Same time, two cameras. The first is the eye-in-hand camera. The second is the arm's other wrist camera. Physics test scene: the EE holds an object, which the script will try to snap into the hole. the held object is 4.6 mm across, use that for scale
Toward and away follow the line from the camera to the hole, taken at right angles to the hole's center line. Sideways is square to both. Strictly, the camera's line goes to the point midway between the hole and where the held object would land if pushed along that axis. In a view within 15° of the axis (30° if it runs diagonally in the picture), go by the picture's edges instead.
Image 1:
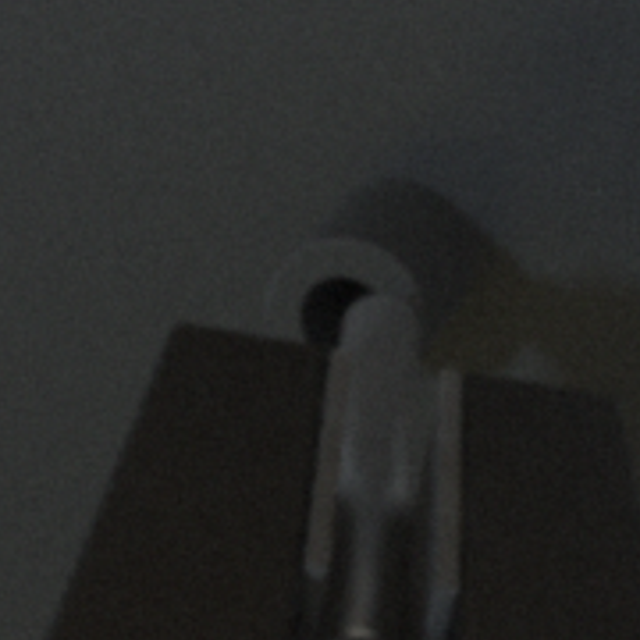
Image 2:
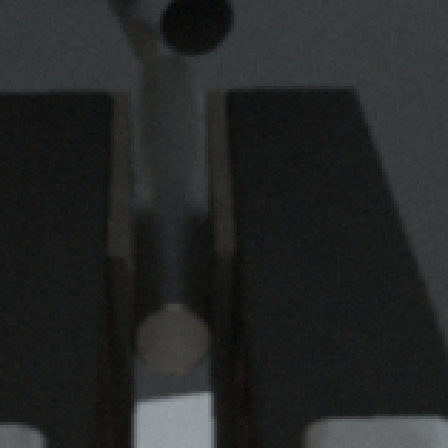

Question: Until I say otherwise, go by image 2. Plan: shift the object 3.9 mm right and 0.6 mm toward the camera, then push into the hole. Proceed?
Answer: No. Swing the object's back end 11° right and 11° away from the camera, pivoting on its tip. Then make that move, and slide it straight in.

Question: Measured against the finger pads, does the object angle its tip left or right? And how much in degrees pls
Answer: 0°
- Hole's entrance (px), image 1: (344,321)
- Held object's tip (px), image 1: (382,327)
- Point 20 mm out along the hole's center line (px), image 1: (234,451)
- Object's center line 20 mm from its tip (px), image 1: (366,515)
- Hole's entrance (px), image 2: (197,21)
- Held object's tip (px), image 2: (169,81)
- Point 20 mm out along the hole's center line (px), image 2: (280,164)
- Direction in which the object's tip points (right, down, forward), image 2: [-0.02, -0.44, 0.90]
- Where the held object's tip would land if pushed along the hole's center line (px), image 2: (154,53)
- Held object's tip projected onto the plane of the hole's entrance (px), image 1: (401,303)
